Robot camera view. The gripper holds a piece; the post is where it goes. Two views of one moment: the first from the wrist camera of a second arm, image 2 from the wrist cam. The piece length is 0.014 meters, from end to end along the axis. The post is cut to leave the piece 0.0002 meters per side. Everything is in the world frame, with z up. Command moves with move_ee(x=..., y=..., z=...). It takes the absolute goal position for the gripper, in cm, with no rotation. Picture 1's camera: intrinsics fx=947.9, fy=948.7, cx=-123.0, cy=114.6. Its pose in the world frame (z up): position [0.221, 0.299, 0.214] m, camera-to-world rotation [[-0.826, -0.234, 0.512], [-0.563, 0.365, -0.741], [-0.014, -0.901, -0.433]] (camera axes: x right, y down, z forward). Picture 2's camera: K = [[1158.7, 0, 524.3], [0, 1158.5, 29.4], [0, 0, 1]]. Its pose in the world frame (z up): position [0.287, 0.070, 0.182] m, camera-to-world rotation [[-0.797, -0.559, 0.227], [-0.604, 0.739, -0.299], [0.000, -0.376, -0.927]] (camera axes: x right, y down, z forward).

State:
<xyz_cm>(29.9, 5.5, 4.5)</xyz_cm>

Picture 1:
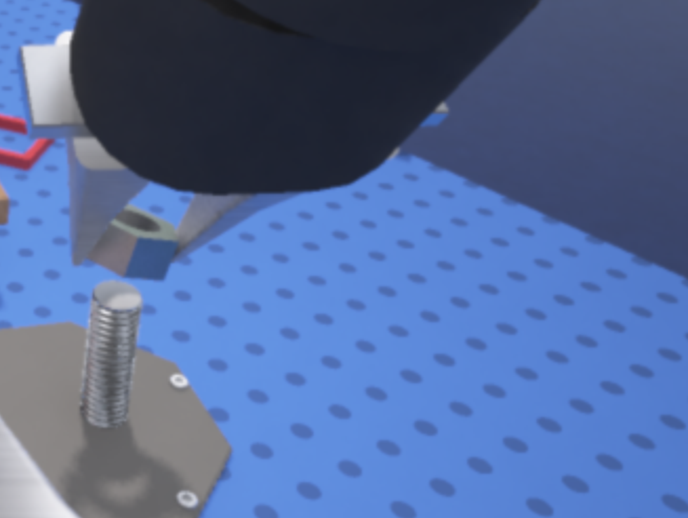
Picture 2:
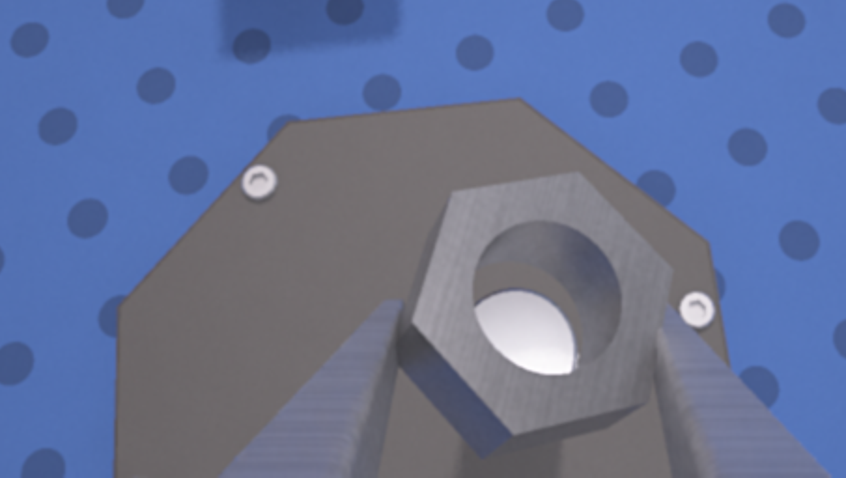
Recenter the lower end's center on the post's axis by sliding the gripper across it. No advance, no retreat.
move_ee(x=29.9, y=5.6, z=4.5)
